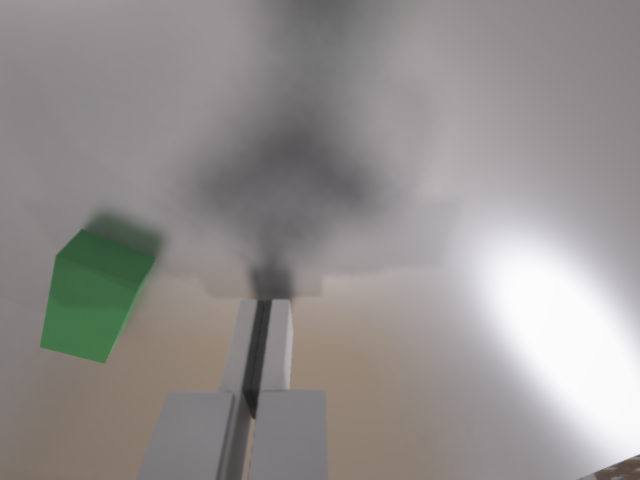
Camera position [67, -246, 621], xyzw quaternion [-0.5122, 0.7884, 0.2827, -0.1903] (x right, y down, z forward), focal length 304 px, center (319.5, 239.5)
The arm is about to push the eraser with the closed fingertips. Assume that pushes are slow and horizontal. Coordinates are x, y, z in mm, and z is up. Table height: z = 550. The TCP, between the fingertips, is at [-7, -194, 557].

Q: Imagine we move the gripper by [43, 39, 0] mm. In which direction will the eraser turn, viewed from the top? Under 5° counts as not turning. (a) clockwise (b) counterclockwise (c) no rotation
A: b

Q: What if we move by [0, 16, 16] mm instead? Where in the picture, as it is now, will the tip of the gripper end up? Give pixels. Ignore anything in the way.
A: [218, 370]

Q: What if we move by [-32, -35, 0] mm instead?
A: [391, 339]

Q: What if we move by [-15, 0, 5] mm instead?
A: [287, 351]

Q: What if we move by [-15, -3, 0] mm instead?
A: [295, 337]
